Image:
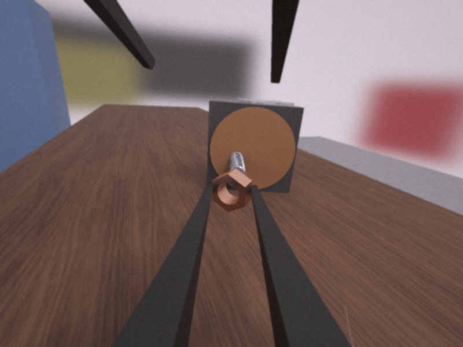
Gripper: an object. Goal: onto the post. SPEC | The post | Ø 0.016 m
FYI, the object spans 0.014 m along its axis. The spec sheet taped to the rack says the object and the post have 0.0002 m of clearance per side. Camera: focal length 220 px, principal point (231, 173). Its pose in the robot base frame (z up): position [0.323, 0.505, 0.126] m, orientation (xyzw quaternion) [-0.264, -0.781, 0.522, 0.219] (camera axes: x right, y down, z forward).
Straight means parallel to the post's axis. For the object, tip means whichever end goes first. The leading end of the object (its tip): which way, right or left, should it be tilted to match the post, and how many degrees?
Left, 25°
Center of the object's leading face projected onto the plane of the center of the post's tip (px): (234, 163)
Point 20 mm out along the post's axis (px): (238, 181)
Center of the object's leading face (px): (235, 186)
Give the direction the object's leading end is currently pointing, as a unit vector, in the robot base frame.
[-0.90, -0.43, 0.01]
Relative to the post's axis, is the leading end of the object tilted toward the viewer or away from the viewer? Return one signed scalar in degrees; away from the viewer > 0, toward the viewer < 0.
+3
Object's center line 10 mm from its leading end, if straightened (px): (235, 192)
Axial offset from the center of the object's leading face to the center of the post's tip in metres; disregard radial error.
Can't tell exactly from this far: about 0.0370 to 0.0600 m. A closer look would settle it.
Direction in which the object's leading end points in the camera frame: [0.42, -0.31, 0.85]
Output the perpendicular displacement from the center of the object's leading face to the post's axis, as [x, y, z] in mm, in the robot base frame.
[-2.8, 2.4, -10.8]
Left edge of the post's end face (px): (230, 173)
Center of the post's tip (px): (237, 173)
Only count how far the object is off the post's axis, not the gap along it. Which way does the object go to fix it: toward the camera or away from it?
Away from the camera, 11.2 mm.
